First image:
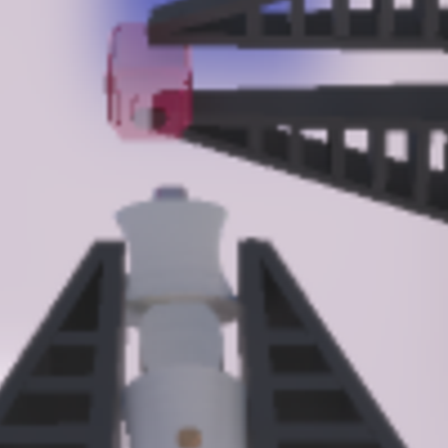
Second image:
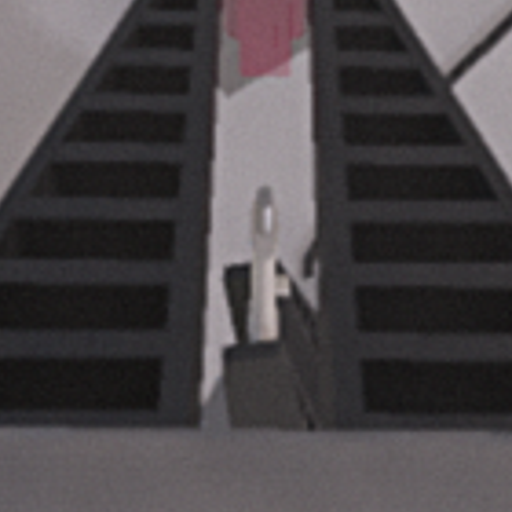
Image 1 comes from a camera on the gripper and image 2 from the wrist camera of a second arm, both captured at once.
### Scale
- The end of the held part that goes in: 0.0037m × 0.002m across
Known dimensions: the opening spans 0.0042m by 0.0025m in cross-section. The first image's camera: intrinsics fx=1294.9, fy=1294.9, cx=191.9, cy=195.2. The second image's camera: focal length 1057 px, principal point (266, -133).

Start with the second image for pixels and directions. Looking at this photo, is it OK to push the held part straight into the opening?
No. Shift the held part 2.3 mm farther from the camera. Then push it straight in.
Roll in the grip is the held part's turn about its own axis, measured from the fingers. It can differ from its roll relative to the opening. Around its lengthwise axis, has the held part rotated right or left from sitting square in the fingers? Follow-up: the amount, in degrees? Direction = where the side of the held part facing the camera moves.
Hard to tell from this view: probably between 9° left and 24° right. A closer look or another angle would help.
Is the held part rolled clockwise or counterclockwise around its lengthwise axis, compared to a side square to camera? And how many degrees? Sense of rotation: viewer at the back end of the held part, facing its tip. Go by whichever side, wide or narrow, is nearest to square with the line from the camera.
Can't tell exactly from this view: somewhere between 18° clockwise and 21° counterclockwise. I'd look again from closer, or from another side.
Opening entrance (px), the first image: (149, 118)
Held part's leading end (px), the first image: (170, 194)
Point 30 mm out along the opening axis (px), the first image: (147, 232)
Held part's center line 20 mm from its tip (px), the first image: (176, 288)
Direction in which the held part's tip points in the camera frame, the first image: [-0.04, -0.41, 0.91]
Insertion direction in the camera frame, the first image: [-0.02, -0.42, 0.91]
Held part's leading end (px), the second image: (264, 196)
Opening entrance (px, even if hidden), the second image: (264, 54)
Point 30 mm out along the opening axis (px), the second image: (263, 230)
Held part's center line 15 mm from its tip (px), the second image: (263, 277)
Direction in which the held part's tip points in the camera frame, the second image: [0.01, -0.86, -0.51]
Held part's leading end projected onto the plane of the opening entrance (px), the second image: (265, 67)
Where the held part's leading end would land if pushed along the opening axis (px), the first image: (168, 119)
